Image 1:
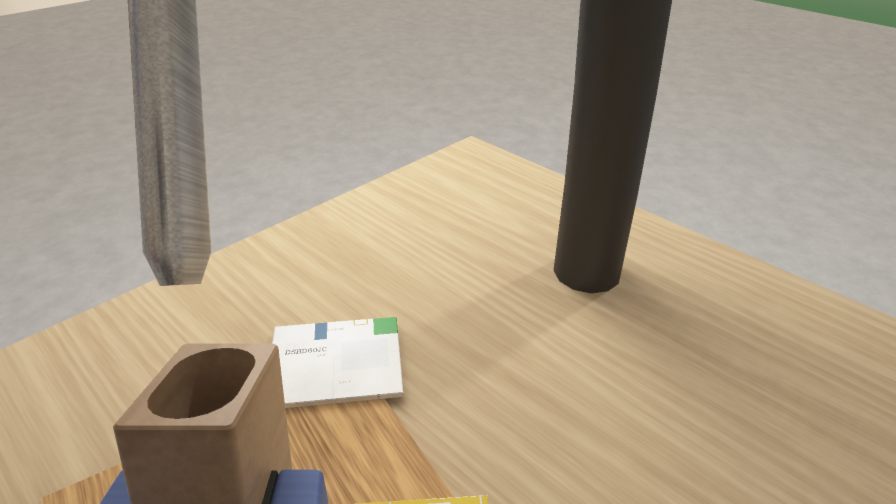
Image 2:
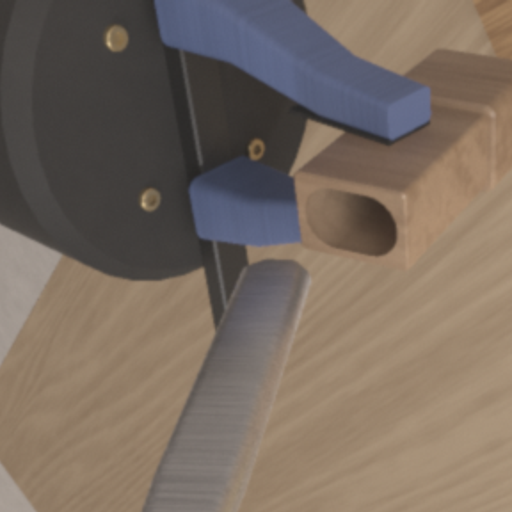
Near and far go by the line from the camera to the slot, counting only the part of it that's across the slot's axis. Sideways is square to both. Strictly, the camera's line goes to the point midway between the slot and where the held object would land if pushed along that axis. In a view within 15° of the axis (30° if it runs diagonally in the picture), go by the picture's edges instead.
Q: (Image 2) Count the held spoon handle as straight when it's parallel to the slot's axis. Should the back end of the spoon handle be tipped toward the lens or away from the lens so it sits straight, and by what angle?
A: Away from the lens, 18°
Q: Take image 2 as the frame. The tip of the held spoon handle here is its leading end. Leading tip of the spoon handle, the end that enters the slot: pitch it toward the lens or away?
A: Toward the lens
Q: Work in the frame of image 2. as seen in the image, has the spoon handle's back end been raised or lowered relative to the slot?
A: it's been lowered.
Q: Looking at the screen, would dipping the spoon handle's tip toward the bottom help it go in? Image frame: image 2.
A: Yes
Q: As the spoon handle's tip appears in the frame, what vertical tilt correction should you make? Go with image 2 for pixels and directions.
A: Tip tilted down
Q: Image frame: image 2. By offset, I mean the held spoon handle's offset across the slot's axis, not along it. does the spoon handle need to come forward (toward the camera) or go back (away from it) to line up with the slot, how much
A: forward, 4.1 mm
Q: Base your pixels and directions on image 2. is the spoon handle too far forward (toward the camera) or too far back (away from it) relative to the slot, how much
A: too far back, 4.1 mm
